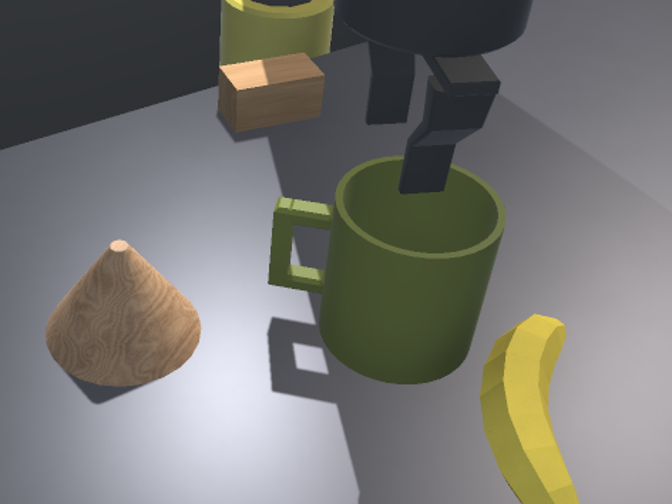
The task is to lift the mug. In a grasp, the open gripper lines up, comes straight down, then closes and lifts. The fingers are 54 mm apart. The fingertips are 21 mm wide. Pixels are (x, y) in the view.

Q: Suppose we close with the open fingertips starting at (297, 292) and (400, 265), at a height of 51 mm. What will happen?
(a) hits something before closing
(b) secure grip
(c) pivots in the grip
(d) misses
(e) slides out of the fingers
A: b
